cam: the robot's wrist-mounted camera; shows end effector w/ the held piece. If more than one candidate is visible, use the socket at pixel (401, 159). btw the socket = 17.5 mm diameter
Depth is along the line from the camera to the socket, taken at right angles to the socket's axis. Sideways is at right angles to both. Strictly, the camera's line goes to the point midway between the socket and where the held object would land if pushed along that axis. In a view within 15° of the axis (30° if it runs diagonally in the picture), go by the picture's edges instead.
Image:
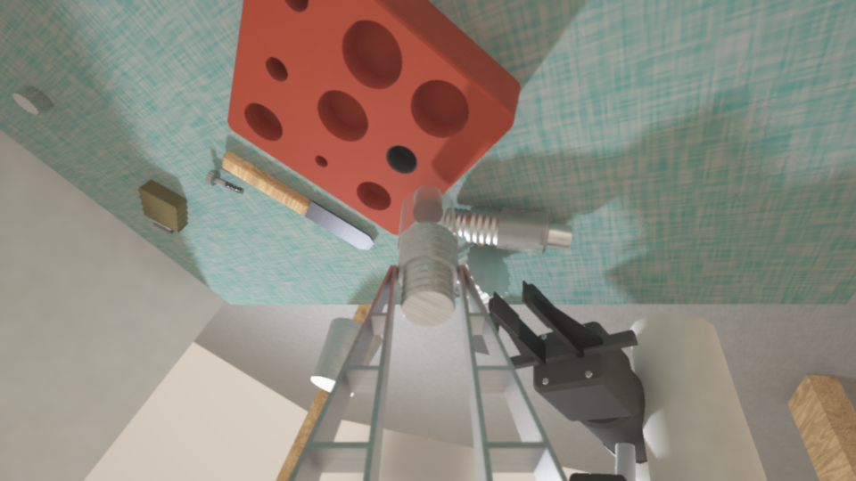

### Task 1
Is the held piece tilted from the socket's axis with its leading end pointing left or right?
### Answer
Left
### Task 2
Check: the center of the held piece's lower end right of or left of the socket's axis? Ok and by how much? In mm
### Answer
23.3 mm right
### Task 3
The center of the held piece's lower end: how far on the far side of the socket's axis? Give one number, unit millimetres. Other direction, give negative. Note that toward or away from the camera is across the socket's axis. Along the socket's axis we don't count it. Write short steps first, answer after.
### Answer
Leading end at [428, 196], socket at [401, 159]
Gap along the axis ≈ 6.5 mm
Pushed straight in, it lands at [430, 189]
Its miss has a component of 13.3 px farther from the camera
Scale that way ≈ 1.29 px/mm
Offset = 13.3 / 1.29 = 10.3 mm
Final answer: 10.3
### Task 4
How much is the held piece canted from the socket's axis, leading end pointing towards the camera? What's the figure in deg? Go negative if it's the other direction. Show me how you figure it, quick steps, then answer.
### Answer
Leading end at [428, 196]
50 mm back along its center line: [428, 248]
If it were straight, that would be at [401, 259]
The difference has a component of 17.2 px closer to the camera
At about 1.24 px/mm, that's 17.2 / 1.24 = 13.9 mm
Its back end leans asin(13.9 / 50) = 16° that way, so its leading end points farther from the camera
Final answer: -16
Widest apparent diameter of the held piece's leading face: 27 px
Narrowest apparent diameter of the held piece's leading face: 23 px
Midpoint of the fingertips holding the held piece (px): [427, 271]
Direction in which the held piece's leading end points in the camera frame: [0.00, -0.60, 0.80]
